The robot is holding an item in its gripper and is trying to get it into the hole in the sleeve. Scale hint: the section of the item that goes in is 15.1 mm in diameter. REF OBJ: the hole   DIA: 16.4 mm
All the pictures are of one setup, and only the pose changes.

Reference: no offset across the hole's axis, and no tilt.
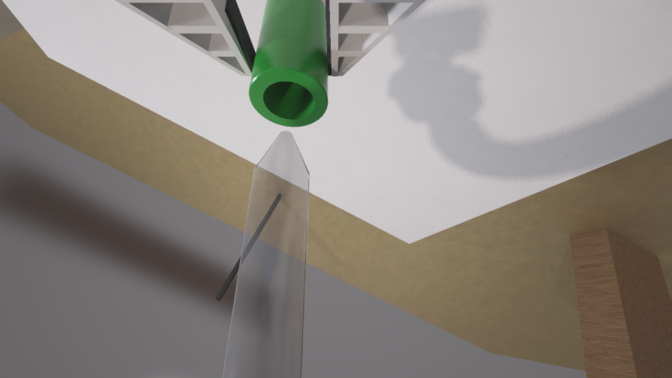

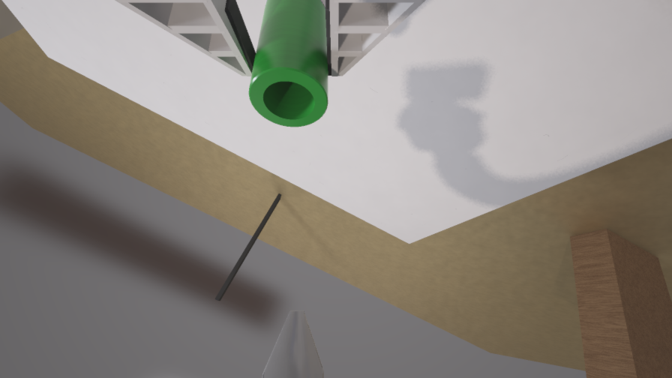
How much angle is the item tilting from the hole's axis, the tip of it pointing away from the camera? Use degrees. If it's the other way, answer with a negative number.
-2
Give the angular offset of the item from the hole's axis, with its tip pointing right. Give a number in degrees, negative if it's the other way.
0
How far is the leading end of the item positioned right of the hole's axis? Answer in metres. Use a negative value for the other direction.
0.0065

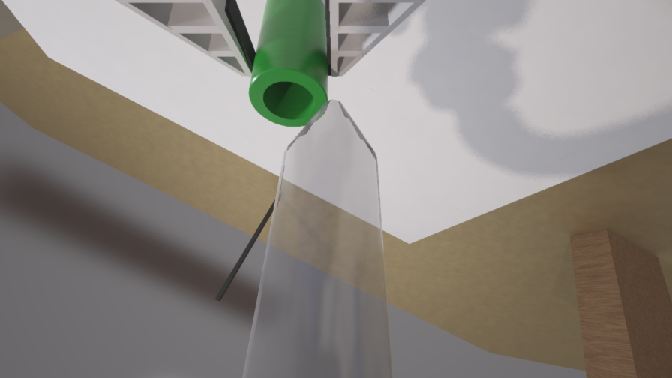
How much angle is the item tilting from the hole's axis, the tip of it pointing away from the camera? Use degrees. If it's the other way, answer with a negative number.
5
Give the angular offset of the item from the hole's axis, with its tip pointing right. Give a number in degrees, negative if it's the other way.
3
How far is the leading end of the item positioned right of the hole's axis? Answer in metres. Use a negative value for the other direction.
0.0106

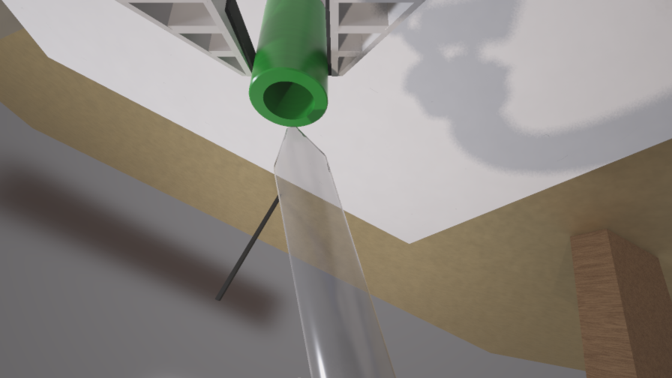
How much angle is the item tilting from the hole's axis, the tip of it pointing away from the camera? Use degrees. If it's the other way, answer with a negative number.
6
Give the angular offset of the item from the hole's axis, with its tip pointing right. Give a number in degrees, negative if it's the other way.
-14
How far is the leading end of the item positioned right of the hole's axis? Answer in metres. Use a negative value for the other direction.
0.0017

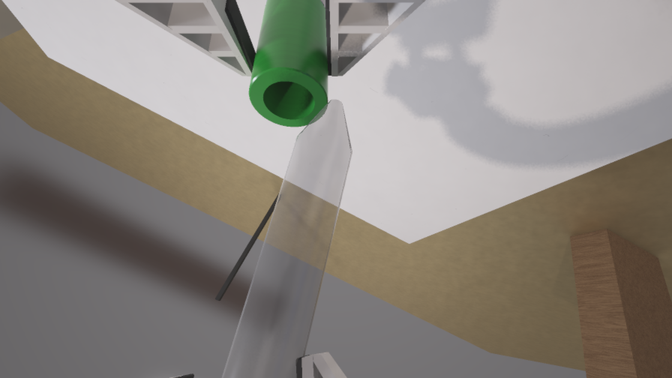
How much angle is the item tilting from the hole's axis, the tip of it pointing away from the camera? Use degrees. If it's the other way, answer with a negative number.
-11
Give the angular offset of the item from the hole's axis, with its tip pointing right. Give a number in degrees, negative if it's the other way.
13
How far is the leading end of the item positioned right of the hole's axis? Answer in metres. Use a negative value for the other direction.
0.0139

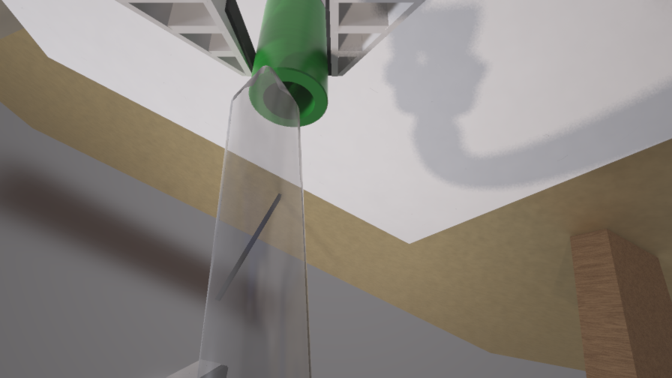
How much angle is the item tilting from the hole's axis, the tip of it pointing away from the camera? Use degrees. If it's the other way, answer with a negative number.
2
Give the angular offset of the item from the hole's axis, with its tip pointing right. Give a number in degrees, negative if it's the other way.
-5
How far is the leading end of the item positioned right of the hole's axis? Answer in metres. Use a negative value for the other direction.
-0.0069

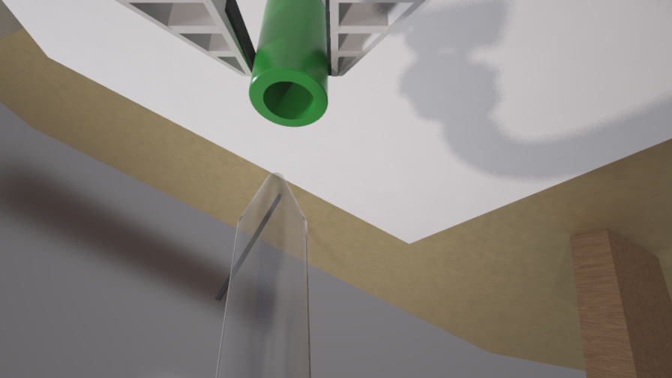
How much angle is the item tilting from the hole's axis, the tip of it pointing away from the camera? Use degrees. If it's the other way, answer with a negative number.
9
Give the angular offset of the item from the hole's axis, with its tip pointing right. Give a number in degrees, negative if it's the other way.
-2
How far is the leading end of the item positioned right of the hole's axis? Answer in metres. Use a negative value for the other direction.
-0.0016

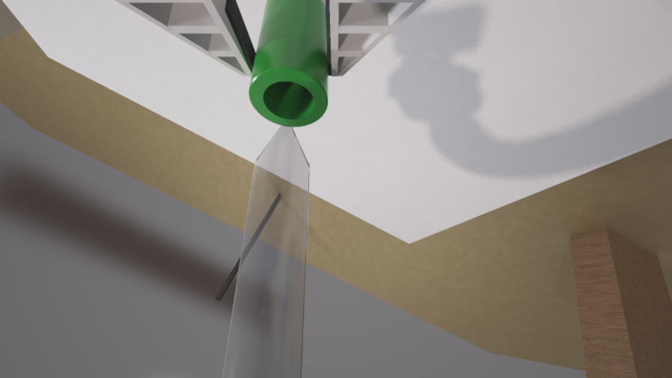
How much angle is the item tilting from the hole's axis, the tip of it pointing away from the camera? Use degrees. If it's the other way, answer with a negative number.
0
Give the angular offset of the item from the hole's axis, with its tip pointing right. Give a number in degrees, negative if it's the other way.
0
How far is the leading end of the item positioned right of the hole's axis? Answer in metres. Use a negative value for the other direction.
0.0000
